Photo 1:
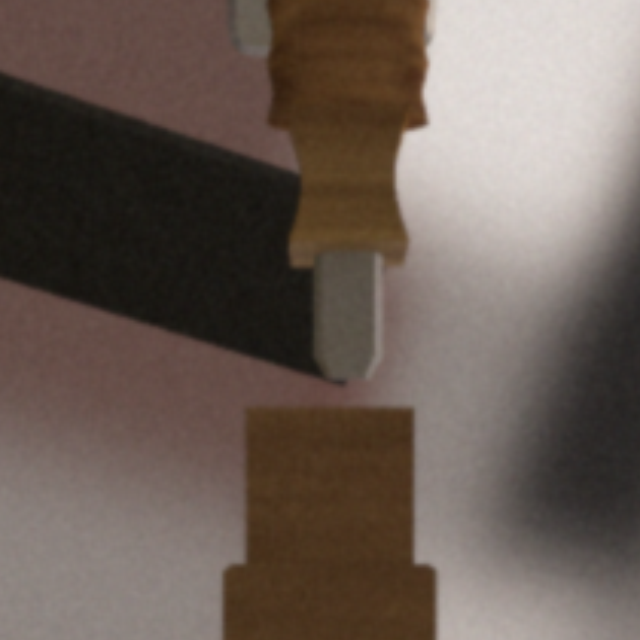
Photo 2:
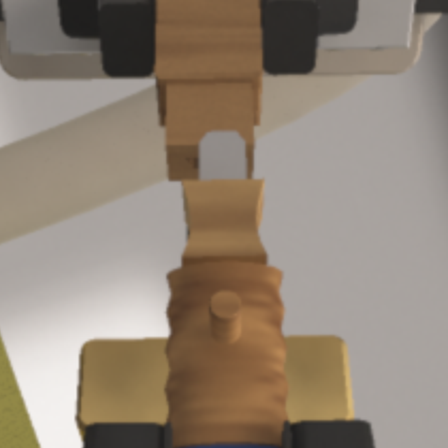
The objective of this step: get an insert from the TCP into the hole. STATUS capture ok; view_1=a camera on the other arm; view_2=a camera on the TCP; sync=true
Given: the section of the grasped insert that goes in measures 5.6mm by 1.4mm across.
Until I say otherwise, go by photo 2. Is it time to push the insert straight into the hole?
No. Swing the insert's back end 2.2° toward the viewer, pivoting on its tip. Move the insert 1.6 mm to the left and 10.9 mm away from the viewer. Then guide it straight in.
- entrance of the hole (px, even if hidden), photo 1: (330, 416)
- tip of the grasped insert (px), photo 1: (348, 378)
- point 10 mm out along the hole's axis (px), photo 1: (330, 279)
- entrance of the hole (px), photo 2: (210, 162)
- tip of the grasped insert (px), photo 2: (222, 133)
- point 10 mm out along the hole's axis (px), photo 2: (211, 221)
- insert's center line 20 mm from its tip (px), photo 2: (224, 271)
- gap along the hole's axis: 5.1 mm
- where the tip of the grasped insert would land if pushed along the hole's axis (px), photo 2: (221, 103)
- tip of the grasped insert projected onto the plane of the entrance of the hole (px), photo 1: (348, 441)

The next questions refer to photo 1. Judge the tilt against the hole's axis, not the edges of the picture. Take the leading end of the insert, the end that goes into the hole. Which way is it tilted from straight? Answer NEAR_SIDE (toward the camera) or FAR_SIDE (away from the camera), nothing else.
FAR_SIDE

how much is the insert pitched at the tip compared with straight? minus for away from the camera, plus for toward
-2.2°
